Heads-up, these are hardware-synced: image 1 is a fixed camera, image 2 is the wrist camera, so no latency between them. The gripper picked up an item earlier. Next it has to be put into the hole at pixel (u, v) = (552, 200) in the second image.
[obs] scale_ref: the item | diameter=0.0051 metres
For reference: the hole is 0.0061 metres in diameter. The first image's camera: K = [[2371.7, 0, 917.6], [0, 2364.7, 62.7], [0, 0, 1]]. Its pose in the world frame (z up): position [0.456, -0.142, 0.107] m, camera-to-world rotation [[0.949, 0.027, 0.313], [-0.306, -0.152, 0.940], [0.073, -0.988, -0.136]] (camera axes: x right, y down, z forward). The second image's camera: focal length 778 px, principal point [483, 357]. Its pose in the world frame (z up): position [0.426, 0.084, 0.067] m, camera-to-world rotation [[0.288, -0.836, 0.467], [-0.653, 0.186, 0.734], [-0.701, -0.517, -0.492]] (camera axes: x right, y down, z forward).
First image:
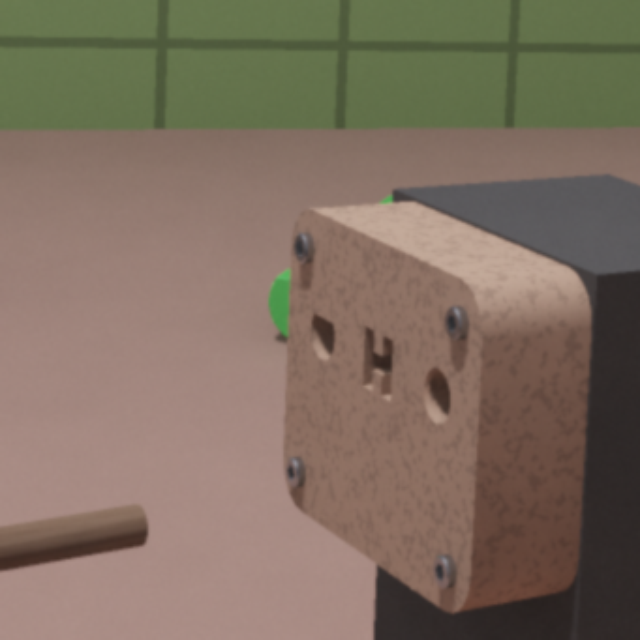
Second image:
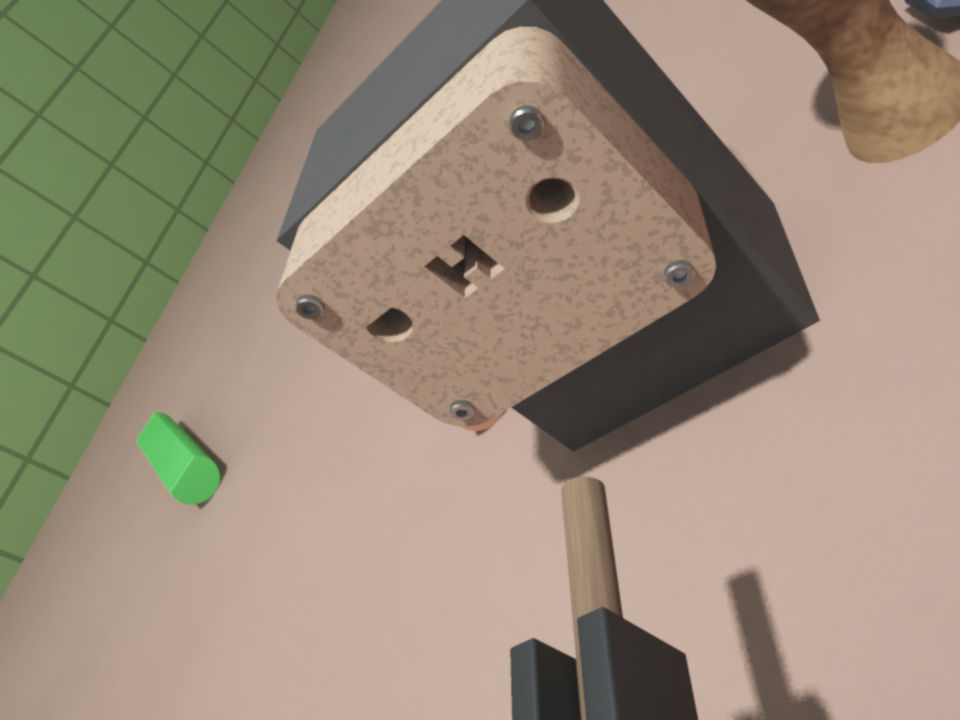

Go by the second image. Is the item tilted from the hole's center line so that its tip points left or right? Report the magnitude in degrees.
Left, 2.2°
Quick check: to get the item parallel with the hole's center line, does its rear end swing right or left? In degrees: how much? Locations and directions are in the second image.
Left, 2.2°
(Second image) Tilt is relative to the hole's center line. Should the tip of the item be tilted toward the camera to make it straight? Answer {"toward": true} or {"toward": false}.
{"toward": true}
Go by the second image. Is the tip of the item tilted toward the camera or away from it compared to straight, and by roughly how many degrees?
Away from the camera, 1.6°
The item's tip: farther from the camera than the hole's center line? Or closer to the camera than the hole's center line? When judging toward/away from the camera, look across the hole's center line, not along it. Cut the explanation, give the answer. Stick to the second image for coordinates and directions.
Farther
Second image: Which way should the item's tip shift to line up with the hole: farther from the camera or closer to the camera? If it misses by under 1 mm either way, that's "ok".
Closer
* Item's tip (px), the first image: [139, 525]
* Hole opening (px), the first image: [437, 395]
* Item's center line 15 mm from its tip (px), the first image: [14, 546]
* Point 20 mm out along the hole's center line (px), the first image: [286, 415]
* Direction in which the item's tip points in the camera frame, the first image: [0.75, -0.04, 0.66]
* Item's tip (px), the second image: [583, 490]
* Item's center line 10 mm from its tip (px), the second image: [591, 566]
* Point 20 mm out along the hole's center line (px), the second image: [557, 301]
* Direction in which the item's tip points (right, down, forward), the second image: [0.00, -0.69, 0.72]
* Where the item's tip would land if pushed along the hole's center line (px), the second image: [570, 295]
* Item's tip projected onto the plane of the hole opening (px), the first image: [400, 484]
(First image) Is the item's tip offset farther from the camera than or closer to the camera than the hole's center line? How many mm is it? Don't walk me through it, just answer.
Farther, 13.1 mm
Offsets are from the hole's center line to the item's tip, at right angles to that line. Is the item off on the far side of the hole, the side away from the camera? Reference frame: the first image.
Yes
